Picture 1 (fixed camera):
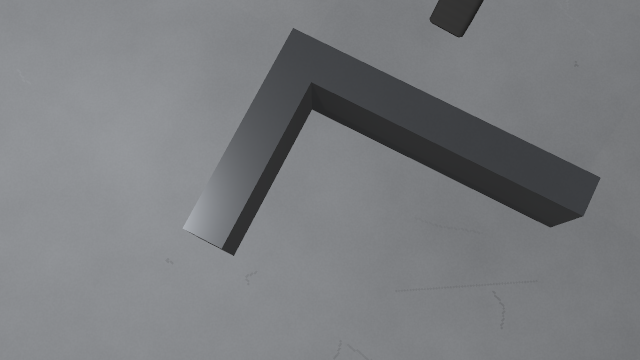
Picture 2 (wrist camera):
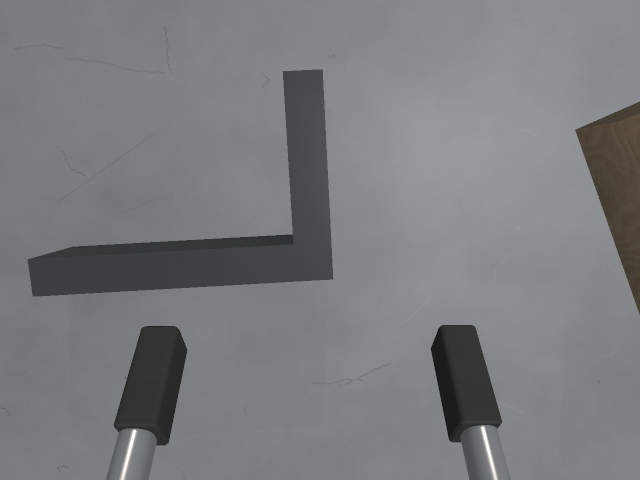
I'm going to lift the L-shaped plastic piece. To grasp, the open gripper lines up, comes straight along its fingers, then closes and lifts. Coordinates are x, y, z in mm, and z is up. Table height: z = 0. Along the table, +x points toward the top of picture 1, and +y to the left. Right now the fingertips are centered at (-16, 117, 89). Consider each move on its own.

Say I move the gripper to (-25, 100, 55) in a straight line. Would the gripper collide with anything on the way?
No.

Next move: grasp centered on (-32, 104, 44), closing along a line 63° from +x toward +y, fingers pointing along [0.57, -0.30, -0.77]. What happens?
The fingers miss it, and close on air.

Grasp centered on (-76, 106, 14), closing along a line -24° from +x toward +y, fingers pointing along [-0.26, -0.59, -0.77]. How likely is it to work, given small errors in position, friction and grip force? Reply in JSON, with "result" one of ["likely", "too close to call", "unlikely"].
{"result": "unlikely"}

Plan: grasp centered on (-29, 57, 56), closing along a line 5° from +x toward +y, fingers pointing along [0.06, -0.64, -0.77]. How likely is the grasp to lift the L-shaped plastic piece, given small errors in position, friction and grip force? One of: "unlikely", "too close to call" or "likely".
unlikely

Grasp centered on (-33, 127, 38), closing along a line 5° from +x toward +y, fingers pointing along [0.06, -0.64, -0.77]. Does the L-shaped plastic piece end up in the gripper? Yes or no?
No

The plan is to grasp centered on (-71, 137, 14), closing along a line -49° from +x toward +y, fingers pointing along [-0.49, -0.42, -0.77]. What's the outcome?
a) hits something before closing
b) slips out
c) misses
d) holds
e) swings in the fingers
a

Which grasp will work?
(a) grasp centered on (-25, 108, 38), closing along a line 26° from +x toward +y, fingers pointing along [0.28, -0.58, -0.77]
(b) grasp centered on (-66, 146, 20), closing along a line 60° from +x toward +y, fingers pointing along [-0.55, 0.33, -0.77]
(b)

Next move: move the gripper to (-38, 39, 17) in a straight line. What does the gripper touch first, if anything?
Nothing
